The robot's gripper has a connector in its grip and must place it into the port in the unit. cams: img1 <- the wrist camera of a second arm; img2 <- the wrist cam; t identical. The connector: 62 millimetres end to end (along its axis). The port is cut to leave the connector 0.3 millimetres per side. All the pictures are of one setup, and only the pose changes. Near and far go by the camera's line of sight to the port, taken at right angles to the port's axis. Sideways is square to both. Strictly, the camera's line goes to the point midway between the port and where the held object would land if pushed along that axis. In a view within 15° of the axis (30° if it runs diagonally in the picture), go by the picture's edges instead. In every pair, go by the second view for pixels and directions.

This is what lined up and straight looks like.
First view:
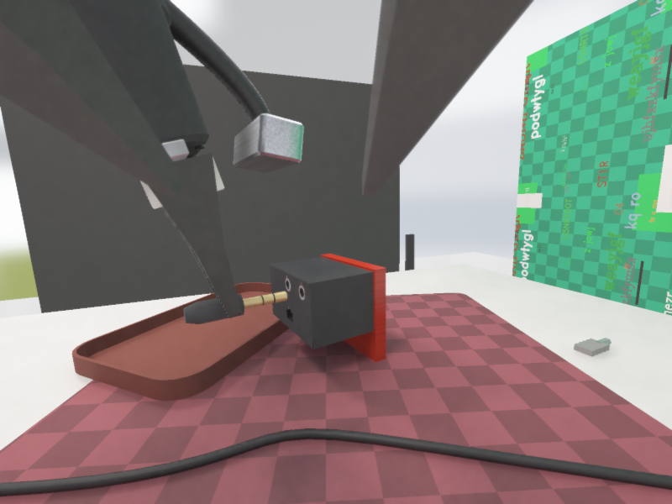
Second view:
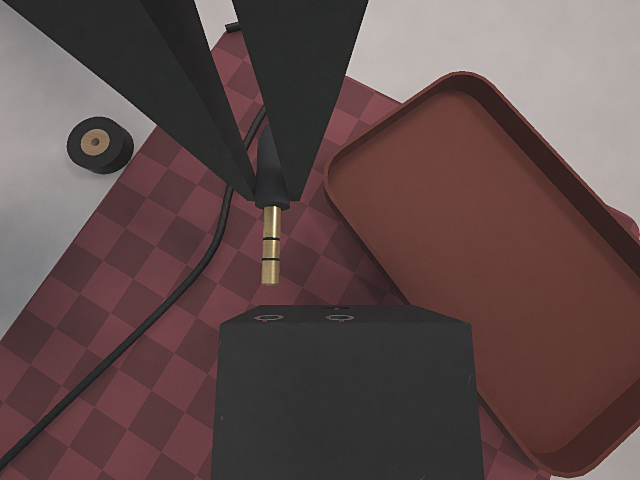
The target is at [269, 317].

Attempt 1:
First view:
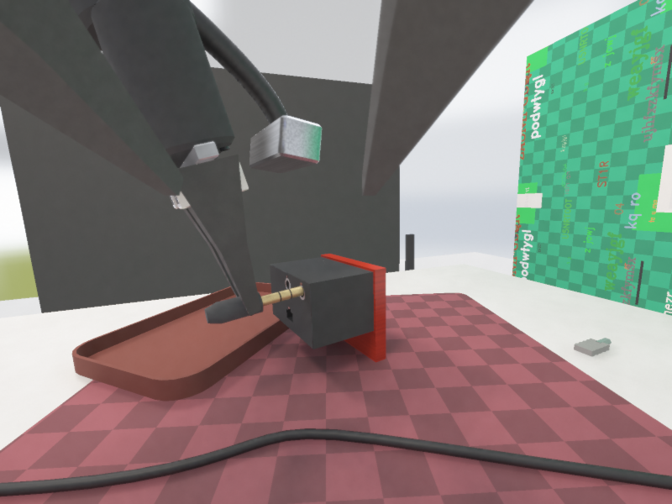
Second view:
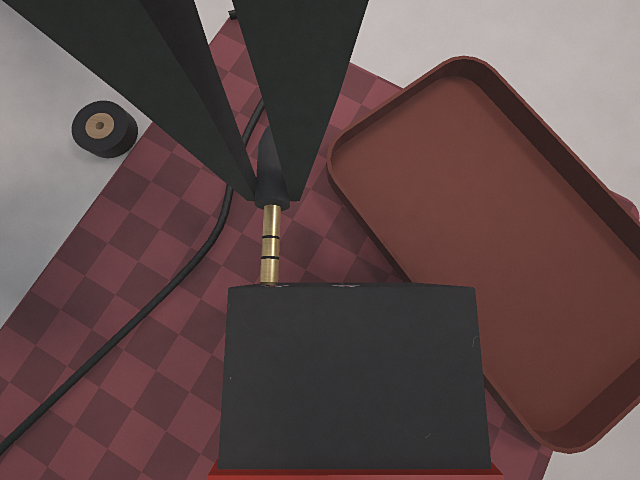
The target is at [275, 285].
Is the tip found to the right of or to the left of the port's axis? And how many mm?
2.4 mm left
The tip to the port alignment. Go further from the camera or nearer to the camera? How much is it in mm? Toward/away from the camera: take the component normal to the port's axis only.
1.6 mm further
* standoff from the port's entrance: 0.3 mm

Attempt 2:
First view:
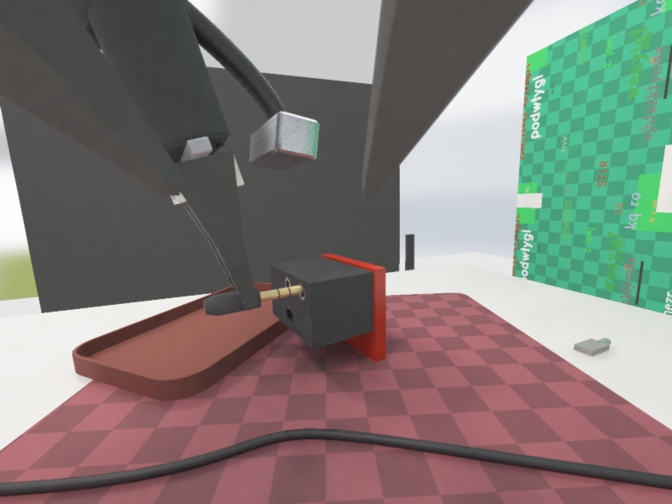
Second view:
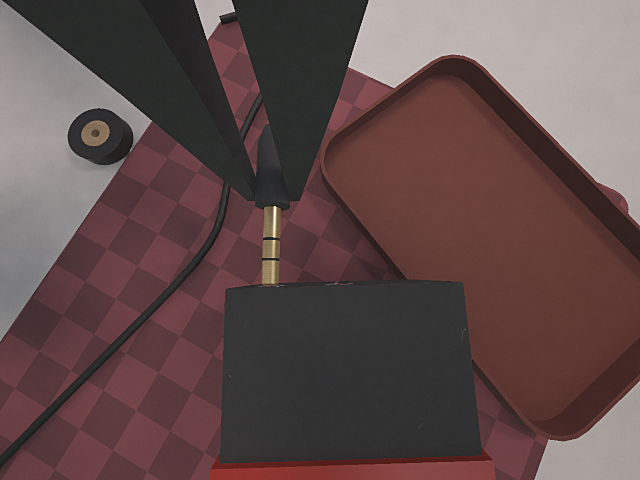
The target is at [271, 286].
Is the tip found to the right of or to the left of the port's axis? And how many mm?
0.5 mm left
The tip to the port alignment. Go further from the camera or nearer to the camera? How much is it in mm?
2.2 mm further
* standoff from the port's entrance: 0.2 mm

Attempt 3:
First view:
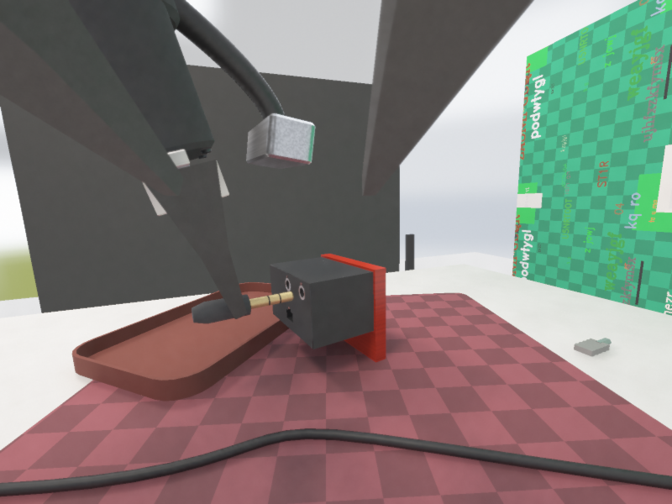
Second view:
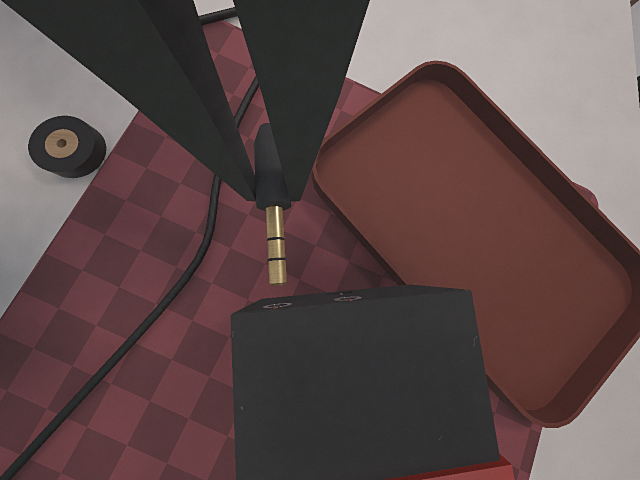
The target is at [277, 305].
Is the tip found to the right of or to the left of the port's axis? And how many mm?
0.7 mm right
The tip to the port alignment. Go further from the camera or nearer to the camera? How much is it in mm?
1.0 mm nearer
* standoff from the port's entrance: 7.0 mm

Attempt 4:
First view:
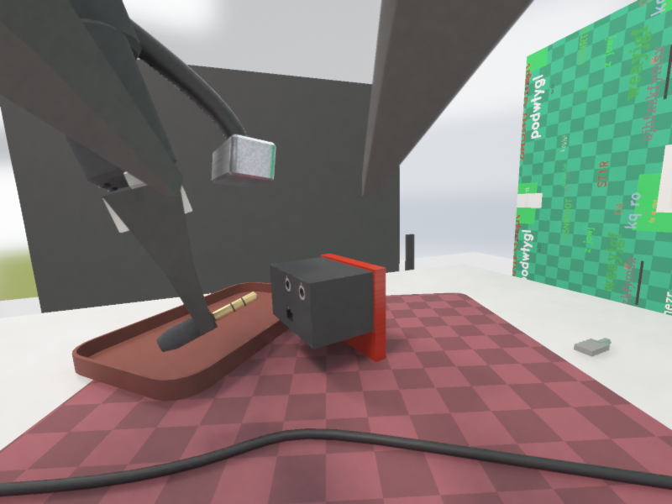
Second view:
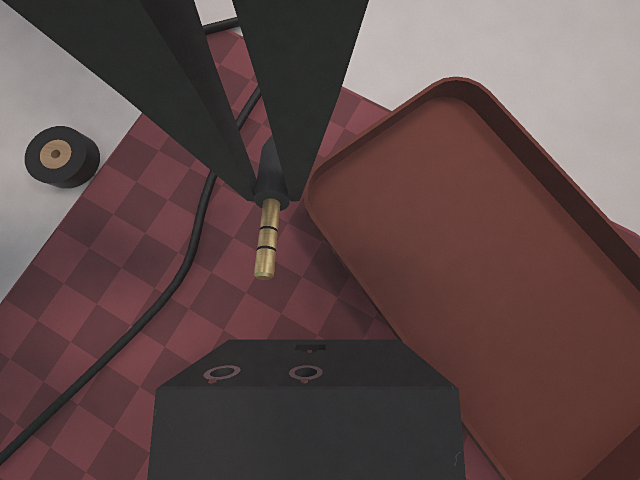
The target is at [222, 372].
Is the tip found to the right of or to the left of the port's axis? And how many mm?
10.8 mm right
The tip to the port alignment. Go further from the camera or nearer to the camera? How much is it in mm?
4.3 mm further
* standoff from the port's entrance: 28.4 mm

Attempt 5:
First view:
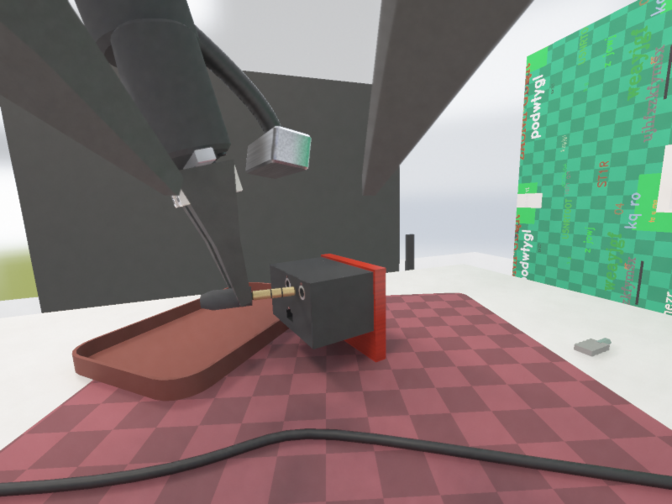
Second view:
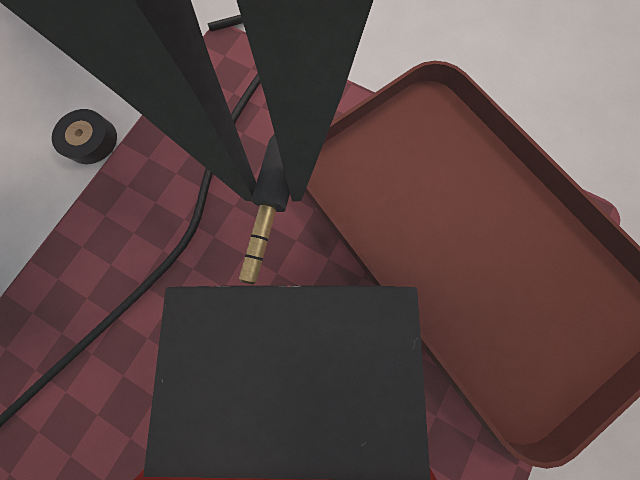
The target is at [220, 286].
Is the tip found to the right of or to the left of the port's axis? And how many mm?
8.7 mm right
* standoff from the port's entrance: 1.3 mm
